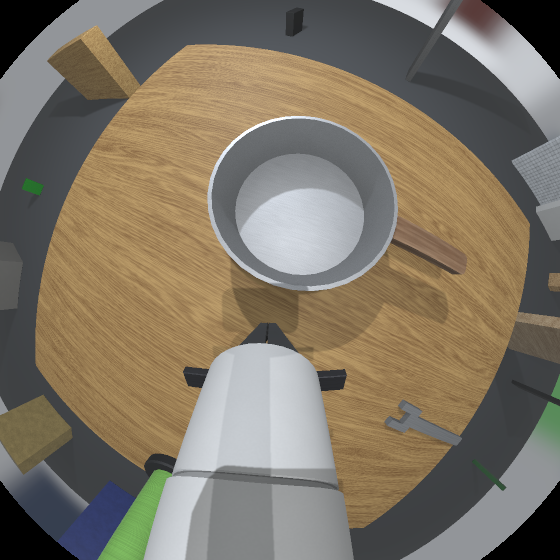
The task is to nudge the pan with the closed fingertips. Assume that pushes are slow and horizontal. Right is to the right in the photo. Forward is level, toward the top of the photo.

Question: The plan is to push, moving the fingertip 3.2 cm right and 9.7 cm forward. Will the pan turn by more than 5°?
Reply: No
